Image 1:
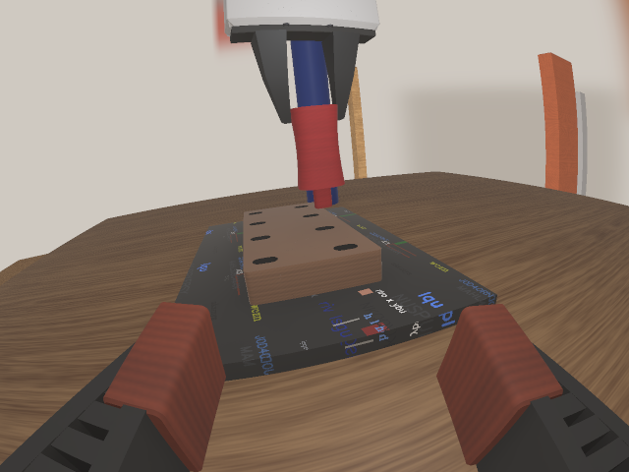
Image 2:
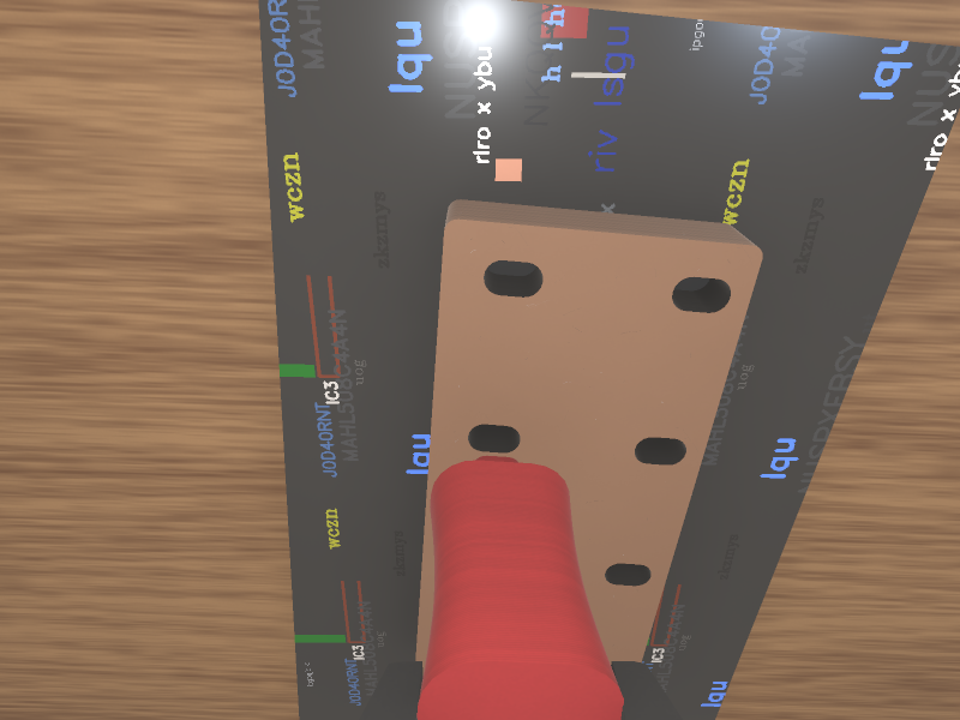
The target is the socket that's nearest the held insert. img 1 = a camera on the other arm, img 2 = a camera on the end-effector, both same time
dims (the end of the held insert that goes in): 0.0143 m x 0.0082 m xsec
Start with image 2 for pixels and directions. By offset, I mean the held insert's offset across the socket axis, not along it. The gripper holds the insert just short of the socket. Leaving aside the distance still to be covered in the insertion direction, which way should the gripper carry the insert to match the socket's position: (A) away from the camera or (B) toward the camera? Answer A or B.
A
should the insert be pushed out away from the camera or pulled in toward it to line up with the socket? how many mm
pushed out away from the camera, 2.3 mm
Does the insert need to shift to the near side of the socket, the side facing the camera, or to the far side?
far
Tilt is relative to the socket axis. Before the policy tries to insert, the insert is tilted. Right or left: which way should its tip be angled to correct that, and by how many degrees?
Right, 2 degrees
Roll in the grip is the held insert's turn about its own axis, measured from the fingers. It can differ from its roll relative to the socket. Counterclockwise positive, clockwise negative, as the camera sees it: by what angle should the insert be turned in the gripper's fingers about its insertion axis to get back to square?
5°
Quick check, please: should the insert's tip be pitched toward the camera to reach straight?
Yes
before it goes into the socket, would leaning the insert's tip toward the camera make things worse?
no
